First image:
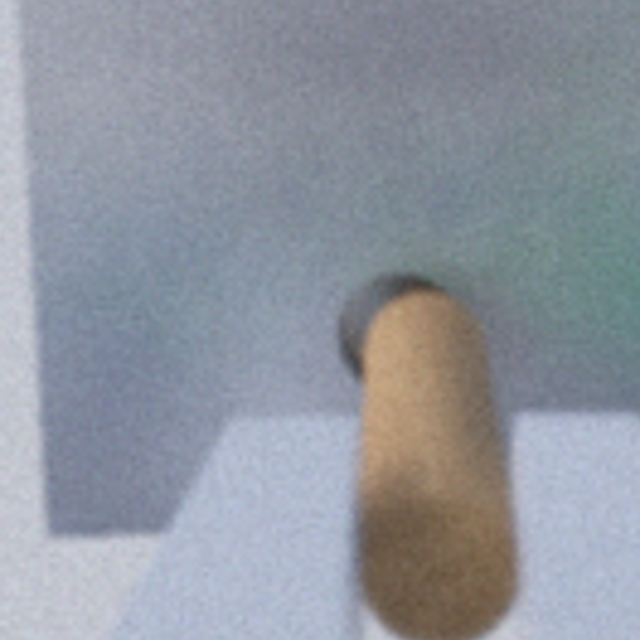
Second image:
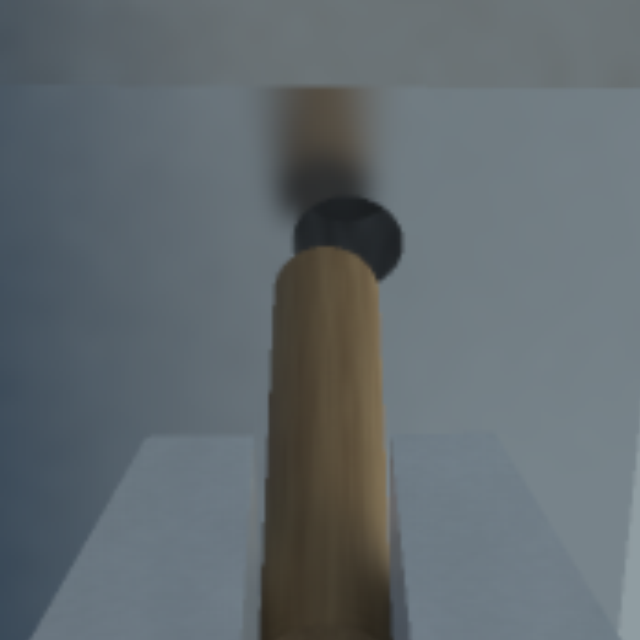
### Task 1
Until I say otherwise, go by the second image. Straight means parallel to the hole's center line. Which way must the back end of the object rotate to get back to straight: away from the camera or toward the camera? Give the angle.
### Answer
Away from the camera, 6.5°

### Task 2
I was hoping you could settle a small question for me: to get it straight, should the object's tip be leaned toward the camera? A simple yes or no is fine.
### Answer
Yes

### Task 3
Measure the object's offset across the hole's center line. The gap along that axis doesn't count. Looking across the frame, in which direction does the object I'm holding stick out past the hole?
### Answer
To the left.
